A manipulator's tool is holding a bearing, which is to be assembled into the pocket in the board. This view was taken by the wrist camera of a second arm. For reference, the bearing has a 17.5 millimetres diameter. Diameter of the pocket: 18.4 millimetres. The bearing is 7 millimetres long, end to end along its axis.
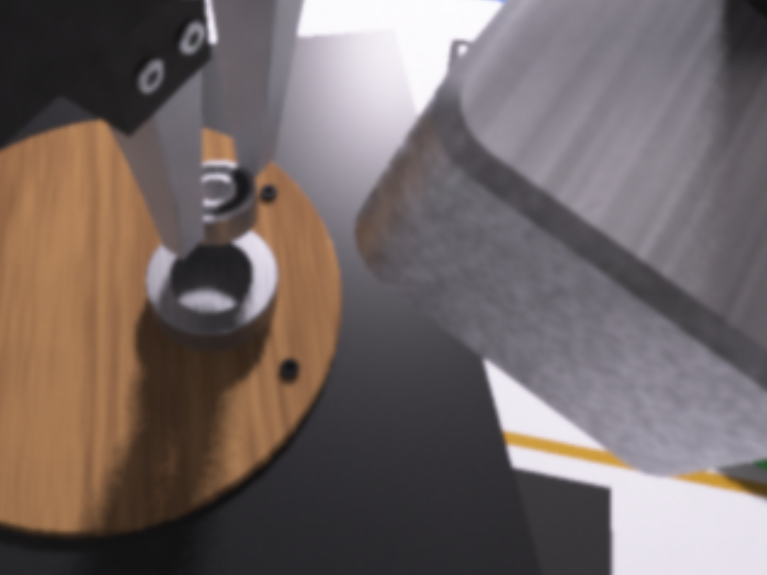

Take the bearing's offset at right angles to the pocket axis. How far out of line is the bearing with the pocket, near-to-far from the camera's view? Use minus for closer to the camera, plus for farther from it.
+8.2 mm
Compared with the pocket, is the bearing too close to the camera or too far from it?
Too far
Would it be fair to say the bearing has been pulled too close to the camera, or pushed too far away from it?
pushed
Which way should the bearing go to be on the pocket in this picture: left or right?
left
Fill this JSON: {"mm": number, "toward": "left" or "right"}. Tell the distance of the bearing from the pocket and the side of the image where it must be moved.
{"mm": 3.1, "toward": "left"}
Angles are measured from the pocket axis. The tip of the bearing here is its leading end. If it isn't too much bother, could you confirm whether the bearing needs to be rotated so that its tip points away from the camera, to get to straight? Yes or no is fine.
Yes
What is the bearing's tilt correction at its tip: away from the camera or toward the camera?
The tip needs 8° away from the camera.
